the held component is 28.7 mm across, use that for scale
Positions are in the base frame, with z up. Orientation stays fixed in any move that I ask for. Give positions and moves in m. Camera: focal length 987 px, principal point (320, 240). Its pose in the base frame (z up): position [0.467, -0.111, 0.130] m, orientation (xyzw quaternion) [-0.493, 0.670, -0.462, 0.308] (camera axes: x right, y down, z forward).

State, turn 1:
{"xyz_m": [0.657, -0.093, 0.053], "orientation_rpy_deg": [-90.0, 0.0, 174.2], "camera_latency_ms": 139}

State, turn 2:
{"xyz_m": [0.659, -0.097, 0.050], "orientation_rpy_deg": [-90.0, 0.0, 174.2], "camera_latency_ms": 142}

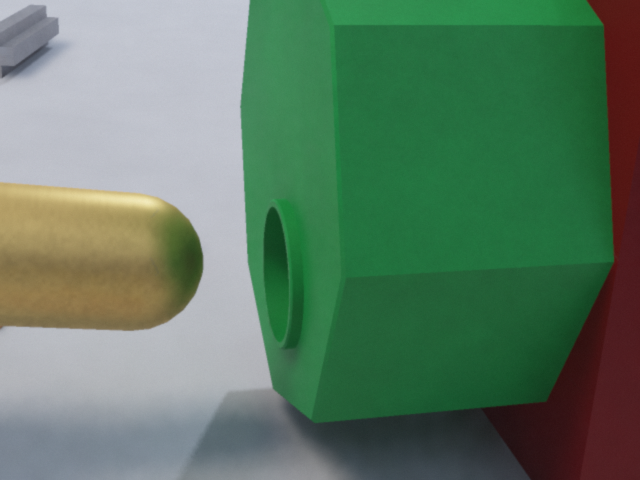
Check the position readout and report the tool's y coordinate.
-0.097 m

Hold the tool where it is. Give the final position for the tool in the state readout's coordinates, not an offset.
[0.659, -0.097, 0.050]

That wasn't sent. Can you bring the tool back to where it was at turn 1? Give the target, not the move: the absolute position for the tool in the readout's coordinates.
[0.657, -0.093, 0.053]
